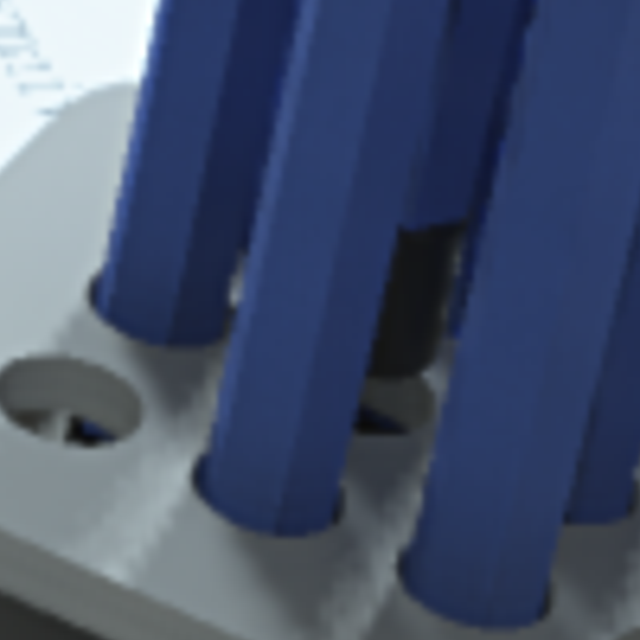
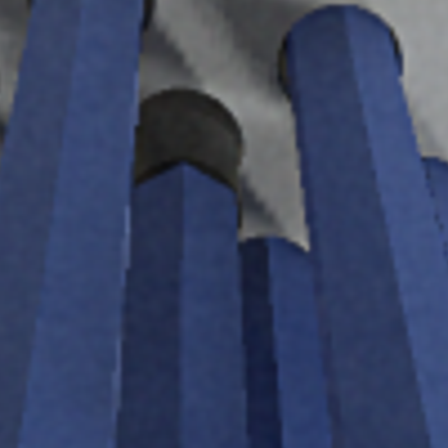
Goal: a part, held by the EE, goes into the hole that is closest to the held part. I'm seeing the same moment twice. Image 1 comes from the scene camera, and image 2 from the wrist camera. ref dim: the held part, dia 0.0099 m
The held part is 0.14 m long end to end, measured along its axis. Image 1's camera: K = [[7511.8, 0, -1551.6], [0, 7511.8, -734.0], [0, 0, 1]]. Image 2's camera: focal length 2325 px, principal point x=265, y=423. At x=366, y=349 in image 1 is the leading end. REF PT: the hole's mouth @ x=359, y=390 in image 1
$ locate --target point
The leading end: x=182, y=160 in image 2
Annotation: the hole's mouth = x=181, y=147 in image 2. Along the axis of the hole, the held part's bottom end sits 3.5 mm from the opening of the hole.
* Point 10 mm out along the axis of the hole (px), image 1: x=385, y=277
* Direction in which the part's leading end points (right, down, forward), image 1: [-0.06, 0.88, 0.47]
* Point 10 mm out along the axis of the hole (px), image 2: x=180, y=188
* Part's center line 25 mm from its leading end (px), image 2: x=181, y=273
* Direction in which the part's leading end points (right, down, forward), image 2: [-0.03, -0.45, 0.89]
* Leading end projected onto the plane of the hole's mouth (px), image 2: x=182, y=146
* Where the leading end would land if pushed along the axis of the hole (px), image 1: x=357, y=389
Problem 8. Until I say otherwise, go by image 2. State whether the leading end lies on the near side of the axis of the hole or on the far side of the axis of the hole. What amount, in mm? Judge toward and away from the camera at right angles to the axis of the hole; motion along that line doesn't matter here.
0.1 mm to the near side
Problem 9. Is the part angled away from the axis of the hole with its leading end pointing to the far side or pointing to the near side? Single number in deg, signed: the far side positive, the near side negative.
0
